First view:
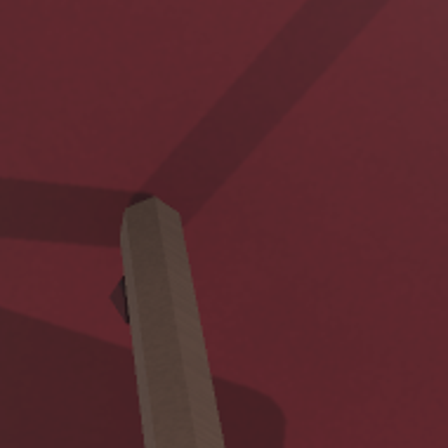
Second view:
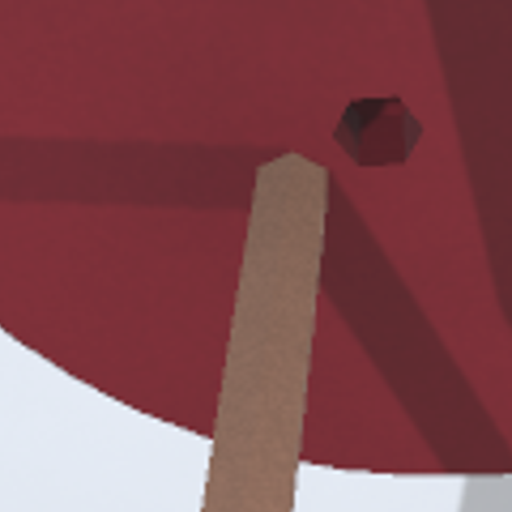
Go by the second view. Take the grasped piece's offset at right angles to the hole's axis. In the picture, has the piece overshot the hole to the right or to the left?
It has overshot to the left.
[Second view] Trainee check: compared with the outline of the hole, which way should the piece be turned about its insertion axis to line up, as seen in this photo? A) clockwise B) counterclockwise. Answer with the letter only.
A
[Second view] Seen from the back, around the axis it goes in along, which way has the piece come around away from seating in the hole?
Counterclockwise
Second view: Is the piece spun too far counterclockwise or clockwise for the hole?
Counterclockwise
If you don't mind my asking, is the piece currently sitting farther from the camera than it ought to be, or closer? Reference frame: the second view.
farther
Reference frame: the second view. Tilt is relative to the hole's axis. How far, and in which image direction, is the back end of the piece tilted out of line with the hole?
1.6° to the left
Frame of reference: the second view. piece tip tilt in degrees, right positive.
1.6
